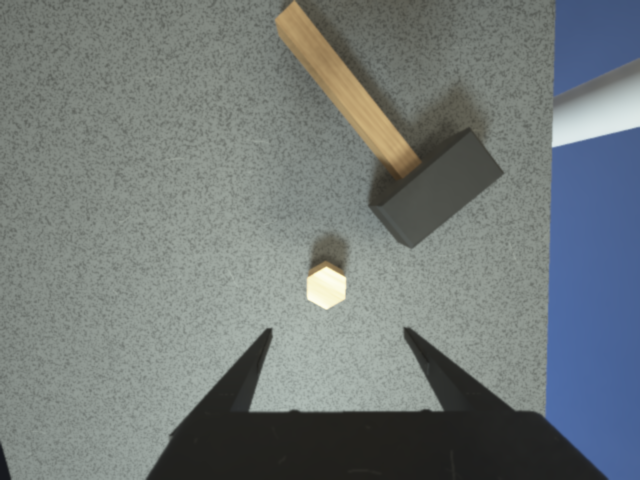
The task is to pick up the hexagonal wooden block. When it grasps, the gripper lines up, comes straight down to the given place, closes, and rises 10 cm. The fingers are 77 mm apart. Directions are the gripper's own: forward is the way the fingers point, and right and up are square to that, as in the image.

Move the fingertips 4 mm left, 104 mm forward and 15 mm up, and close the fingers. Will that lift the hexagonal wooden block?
No.

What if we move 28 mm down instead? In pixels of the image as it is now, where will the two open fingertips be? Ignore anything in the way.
(274, 376) and (401, 375)

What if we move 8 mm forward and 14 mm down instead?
(275, 347) and (398, 346)

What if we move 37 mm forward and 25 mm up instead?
(280, 275) and (389, 274)

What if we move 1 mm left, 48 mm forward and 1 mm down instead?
(281, 304) and (382, 303)
